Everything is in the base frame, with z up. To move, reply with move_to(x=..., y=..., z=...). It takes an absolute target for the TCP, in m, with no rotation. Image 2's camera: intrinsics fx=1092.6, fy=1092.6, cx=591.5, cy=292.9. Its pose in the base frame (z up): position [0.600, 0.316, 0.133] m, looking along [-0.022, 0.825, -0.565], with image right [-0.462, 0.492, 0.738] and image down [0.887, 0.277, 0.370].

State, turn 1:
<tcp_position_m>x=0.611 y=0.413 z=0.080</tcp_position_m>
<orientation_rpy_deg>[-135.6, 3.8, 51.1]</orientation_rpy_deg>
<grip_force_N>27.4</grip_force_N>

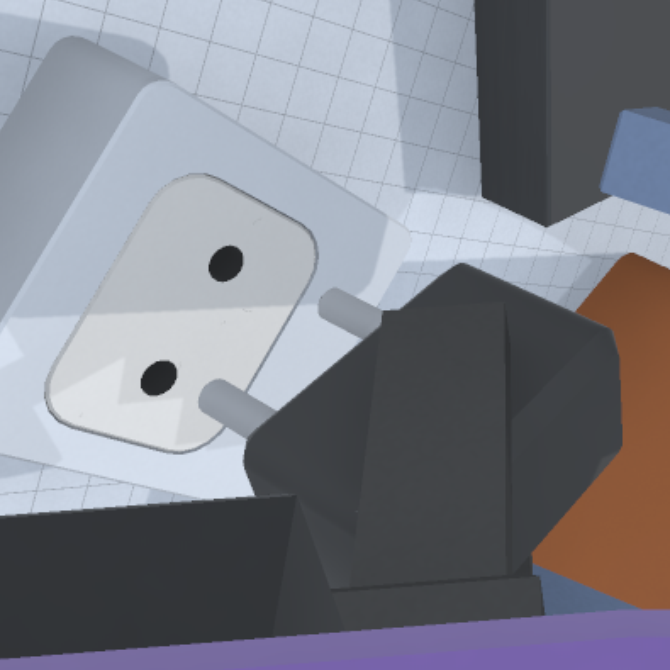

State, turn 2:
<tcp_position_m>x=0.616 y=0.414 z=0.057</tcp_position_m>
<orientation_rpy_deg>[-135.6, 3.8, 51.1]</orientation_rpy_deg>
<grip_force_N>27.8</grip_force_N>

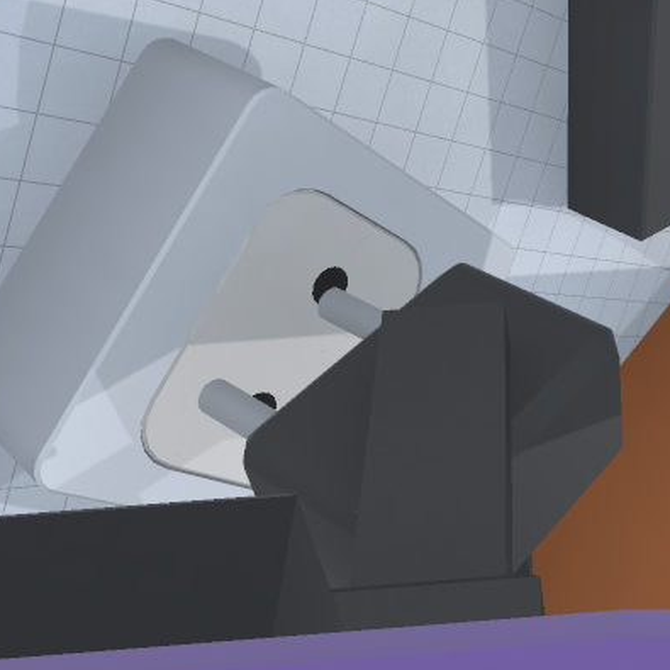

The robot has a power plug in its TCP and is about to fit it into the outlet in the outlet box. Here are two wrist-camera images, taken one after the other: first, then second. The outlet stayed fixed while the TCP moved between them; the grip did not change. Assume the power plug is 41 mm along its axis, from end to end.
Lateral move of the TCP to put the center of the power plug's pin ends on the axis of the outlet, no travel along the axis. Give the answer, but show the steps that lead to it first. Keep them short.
Now at x=0.616 y=0.414 z=0.057
Move by x=0.001 y=0.010 z=0.000
x: 0.616 + 0.001 = 0.617
y: 0.414 + 0.010 = 0.424
z: 0.057 + 0.000 = 0.057
Final answer: move_to(x=0.617, y=0.424, z=0.057)
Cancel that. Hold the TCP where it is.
move_to(x=0.616, y=0.414, z=0.057)
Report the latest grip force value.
27.8 N
